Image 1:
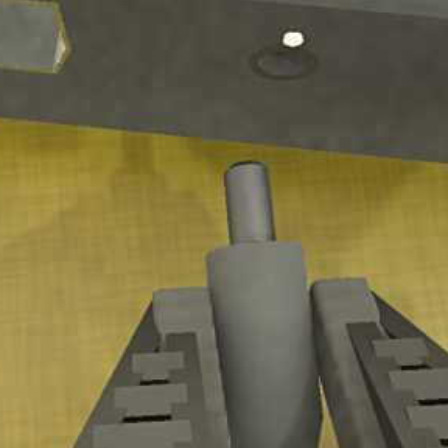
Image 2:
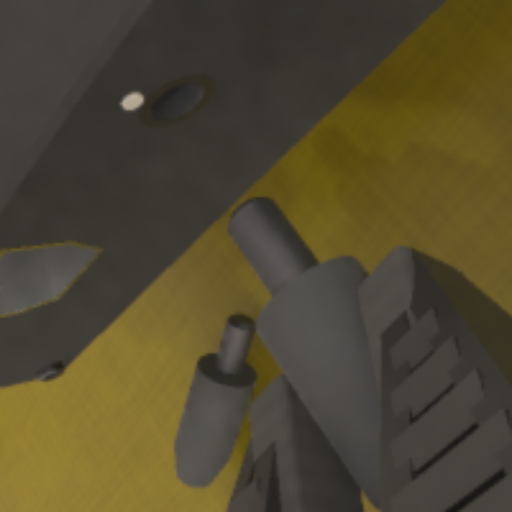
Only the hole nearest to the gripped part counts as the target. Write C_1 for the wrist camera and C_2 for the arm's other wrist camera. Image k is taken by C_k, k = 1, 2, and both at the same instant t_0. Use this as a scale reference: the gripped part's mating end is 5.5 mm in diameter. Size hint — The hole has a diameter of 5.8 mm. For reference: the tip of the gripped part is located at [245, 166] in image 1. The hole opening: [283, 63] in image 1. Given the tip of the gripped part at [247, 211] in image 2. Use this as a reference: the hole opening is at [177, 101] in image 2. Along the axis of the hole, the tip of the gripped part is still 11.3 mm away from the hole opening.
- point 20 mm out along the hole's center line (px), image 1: [270, 227]
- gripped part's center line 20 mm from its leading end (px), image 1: [261, 330]
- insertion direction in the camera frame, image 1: [0.12, -0.97, 0.20]
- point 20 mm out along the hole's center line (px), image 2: [272, 277]
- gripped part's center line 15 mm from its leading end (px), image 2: [332, 330]
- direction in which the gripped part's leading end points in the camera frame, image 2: [-0.50, -0.76, 0.42]
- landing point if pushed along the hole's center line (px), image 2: [197, 120]
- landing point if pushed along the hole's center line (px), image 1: [253, 81]
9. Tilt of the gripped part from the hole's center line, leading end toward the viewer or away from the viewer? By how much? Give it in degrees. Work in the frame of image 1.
1 degree away
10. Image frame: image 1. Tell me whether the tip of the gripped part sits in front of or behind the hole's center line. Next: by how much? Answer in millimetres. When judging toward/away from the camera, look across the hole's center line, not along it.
5 mm behind
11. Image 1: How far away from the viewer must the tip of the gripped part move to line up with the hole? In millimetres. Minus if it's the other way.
-5
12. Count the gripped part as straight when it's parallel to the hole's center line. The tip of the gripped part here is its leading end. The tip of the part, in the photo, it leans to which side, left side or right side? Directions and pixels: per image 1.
left
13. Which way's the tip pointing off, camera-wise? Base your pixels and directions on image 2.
Away from the camera.
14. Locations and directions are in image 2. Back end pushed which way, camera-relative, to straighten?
Away from the camera.
